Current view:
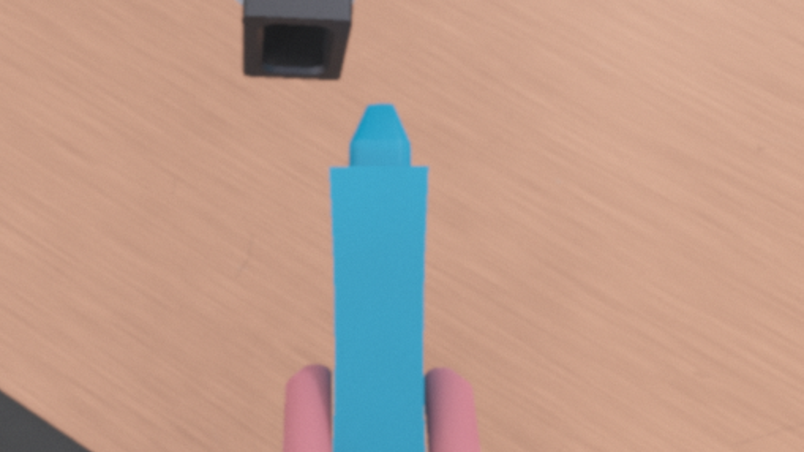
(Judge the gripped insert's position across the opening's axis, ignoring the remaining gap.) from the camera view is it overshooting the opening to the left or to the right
to the right
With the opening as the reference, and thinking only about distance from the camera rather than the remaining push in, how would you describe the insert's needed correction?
Closer to the camera
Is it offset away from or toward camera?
Away
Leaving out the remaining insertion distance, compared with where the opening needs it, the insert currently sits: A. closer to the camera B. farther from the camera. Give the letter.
B
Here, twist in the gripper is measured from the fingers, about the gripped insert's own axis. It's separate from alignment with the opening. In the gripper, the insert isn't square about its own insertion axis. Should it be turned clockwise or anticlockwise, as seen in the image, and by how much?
clockwise, 6°
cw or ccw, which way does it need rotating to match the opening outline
cw
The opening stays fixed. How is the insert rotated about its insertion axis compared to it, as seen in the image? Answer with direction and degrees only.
counterclockwise 9 degrees
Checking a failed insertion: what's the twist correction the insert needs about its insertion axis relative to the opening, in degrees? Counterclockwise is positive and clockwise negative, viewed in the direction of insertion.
-9°
